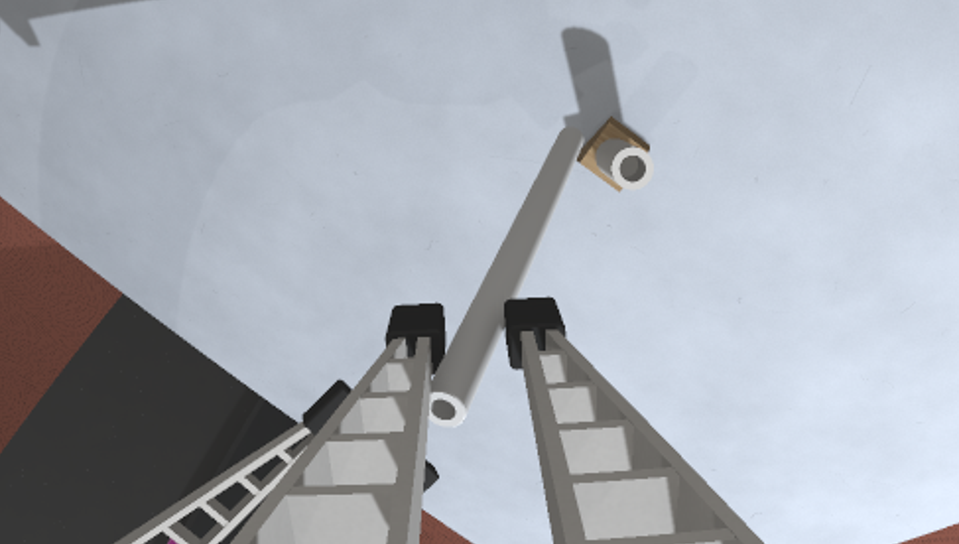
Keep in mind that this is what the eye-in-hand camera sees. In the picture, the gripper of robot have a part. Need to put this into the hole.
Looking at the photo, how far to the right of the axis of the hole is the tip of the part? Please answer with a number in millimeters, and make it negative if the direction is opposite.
-22
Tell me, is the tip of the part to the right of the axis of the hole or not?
no
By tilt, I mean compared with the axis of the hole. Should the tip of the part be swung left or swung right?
It should be swung left.
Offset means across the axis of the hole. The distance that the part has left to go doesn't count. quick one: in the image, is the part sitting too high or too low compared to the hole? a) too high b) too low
a
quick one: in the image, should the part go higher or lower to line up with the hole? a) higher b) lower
b
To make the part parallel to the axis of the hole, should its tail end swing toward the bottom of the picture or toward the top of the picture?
up
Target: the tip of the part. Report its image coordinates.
[570, 138]
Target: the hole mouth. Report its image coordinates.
[632, 168]
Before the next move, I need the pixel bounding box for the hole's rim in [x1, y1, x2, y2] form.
[619, 155, 645, 182]
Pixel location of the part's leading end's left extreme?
[558, 137]
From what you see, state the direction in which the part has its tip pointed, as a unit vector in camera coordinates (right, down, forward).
[0.30, -0.56, 0.77]
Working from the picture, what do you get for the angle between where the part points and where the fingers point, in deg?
22 deg
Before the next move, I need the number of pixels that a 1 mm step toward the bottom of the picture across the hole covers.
3.0
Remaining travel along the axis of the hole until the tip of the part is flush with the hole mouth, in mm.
Hard to tell from nearly end-on: probably 0 to 22 mm. A look from the side would settle it.
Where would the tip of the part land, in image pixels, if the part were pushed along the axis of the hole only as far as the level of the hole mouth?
[566, 136]
